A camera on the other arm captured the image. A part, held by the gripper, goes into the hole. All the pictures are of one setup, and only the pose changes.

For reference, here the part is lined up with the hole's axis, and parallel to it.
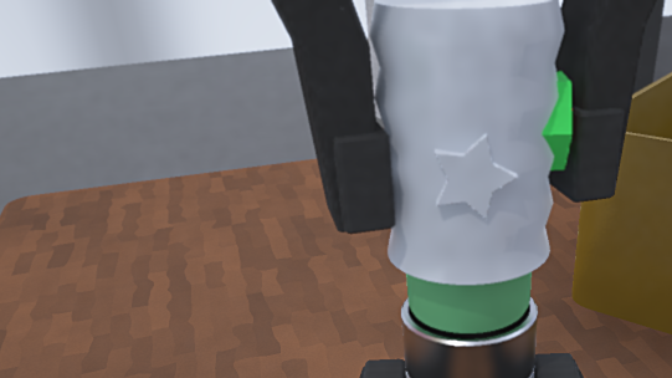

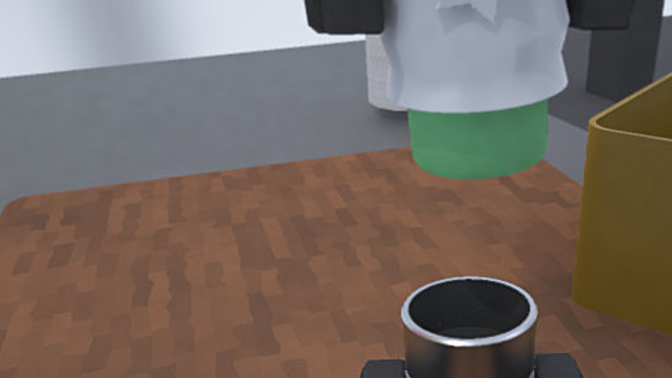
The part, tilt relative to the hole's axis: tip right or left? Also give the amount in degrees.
2.9° right
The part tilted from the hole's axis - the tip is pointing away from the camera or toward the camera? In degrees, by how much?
2.8° away
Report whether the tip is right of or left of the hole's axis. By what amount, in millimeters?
2 mm right
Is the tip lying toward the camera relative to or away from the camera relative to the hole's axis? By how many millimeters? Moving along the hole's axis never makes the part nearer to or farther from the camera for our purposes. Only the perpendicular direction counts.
4 mm away

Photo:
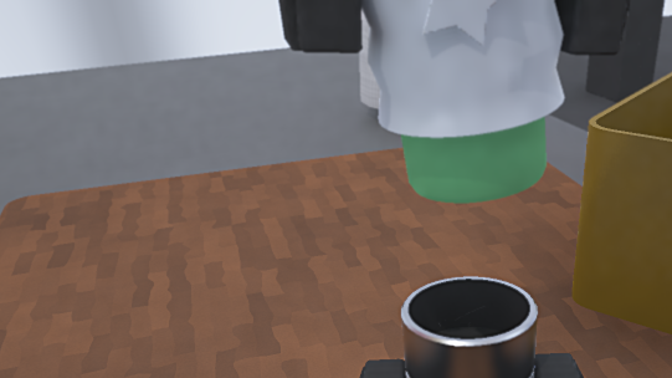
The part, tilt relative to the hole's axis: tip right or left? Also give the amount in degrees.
5.6° right
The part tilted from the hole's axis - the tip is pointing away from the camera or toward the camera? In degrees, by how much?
2.5° away
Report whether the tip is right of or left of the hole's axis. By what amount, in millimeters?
2 mm right
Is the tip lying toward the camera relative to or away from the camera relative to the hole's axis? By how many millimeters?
1 mm toward

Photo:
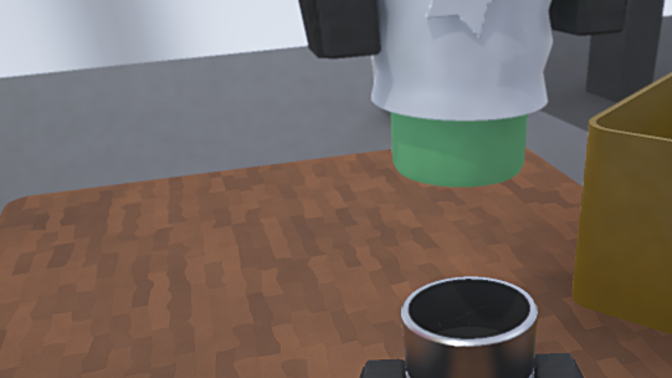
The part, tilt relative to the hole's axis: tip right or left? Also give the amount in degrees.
2.0° left
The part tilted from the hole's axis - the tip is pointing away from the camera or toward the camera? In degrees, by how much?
0.5° away
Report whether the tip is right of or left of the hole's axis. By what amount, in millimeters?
2 mm left
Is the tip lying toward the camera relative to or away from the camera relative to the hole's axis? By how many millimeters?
5 mm away

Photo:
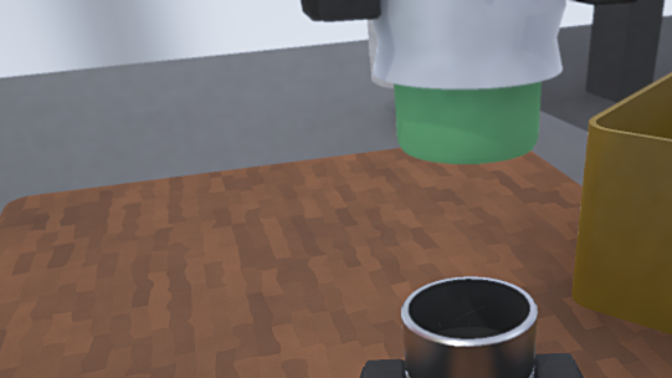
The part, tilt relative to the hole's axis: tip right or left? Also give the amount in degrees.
0.2° left
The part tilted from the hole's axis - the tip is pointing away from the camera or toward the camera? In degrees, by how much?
0.2° toward
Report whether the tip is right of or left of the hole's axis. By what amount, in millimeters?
0 mm
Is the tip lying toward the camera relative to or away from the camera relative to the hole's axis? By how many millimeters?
0 mm

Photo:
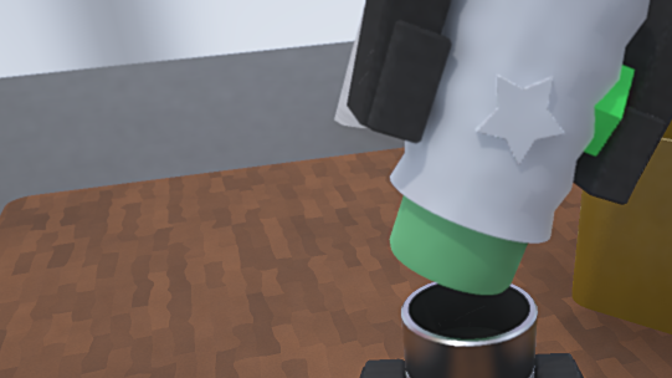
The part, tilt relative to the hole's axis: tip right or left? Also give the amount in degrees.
20.8° left
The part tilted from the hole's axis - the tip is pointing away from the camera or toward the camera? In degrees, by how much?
5.9° toward
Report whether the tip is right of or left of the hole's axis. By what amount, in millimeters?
3 mm left
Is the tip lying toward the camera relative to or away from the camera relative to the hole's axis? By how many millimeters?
2 mm toward

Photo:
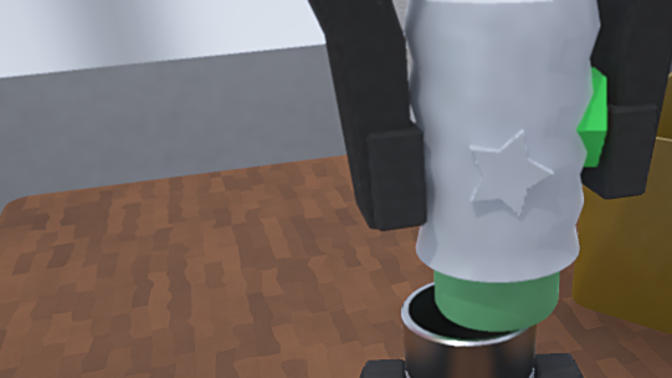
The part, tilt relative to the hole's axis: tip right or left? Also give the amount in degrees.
0.0°
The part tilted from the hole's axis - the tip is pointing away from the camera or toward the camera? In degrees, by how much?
0.0°
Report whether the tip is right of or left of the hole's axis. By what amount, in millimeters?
5 mm right
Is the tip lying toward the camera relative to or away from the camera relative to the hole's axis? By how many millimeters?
0 mm

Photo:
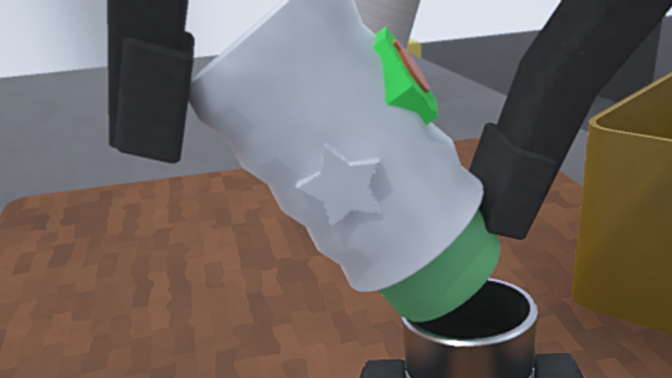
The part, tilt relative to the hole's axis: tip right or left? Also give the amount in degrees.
32.8° right
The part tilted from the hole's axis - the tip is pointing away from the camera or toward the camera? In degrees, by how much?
5.2° away
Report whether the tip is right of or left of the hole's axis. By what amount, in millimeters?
3 mm left
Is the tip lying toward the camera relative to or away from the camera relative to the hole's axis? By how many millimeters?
0 mm
